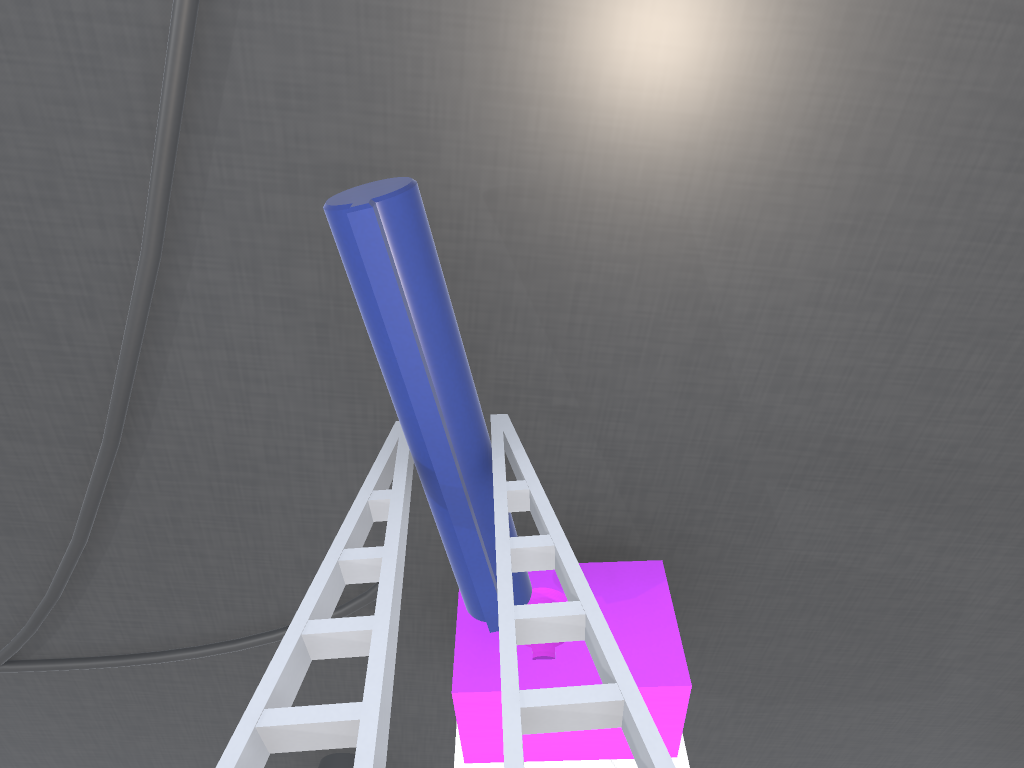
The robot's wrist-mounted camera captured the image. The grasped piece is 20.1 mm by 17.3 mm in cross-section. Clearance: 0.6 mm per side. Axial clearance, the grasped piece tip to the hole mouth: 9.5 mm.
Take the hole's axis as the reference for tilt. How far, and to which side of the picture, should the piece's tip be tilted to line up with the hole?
10° to the left
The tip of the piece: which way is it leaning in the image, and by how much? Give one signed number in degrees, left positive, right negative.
-10°
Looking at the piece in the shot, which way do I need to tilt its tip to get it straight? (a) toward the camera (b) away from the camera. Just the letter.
b
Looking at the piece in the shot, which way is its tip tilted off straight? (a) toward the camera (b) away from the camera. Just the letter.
a
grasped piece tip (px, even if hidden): (498, 596)
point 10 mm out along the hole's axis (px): (541, 592)
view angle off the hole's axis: 35°
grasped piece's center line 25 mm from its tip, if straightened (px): (492, 528)
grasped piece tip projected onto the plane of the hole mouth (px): (501, 619)
